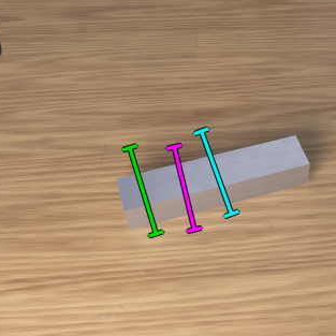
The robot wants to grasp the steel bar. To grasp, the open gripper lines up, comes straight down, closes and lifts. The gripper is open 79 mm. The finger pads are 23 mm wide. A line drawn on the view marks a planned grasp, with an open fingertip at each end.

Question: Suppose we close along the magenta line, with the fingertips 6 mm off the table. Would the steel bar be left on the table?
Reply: No
